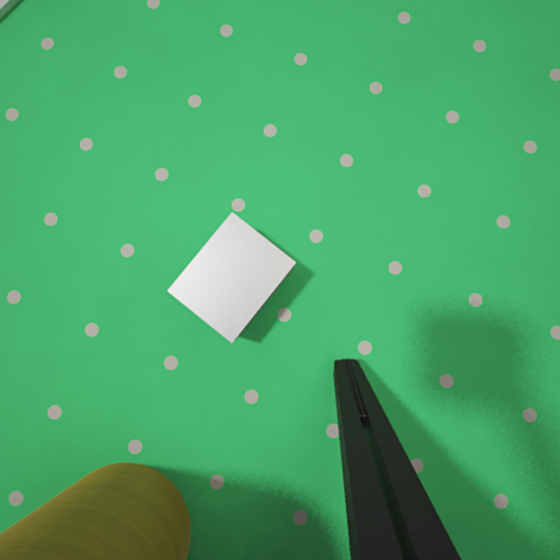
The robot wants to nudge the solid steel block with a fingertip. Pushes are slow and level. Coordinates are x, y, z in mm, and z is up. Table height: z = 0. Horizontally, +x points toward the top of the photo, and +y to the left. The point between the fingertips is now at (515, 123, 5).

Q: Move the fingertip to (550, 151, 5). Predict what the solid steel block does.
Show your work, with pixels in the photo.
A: The push goes from (344, 364) to (271, 273).
In the photo, it goes mostly up.
The center of mass is at (235, 278).
The push's line passes right of the center of mass.
Pushing up, right of the center of mass, turns it counterclockwise.
Answer: It slides, and turns counterclockwise by about 20° (seen from above).
